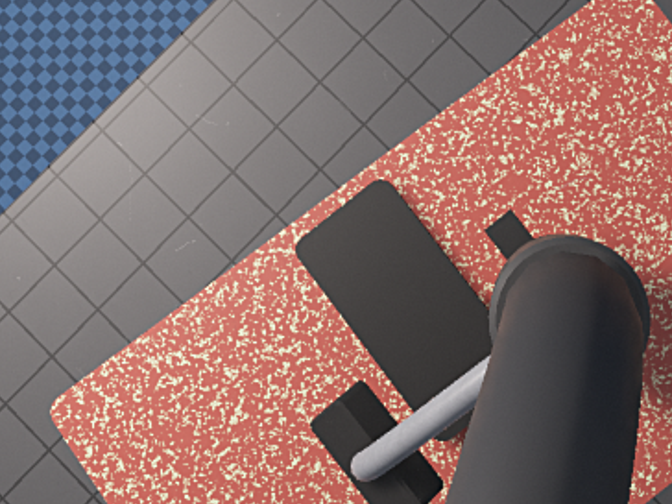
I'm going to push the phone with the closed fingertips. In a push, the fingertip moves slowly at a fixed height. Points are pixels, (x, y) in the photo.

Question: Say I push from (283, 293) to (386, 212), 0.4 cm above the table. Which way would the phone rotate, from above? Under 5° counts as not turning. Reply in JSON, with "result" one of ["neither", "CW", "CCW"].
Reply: {"result": "CW"}
